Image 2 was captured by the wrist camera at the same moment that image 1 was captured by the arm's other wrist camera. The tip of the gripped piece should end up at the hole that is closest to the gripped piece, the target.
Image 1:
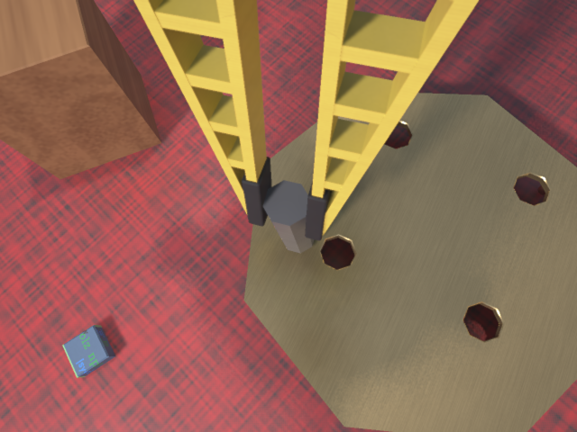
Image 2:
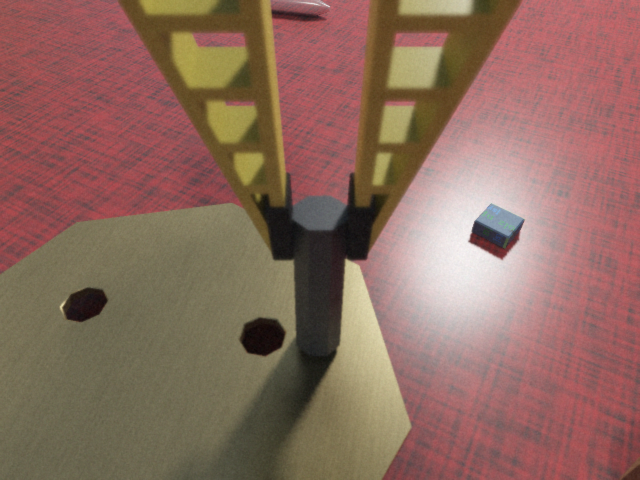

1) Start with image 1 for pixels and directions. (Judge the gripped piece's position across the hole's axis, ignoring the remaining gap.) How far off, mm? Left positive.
16.4 mm

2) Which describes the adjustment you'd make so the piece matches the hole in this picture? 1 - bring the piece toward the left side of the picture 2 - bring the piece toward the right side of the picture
2

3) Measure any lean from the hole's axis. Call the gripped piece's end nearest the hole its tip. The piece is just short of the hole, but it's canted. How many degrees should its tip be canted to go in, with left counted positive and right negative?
+2°

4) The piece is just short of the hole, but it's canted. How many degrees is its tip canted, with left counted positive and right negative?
-2°

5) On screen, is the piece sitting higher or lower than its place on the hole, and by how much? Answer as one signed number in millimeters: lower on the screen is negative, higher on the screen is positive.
+6.7 mm

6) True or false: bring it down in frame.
True

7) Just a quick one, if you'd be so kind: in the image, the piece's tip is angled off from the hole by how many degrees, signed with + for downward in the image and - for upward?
-4°
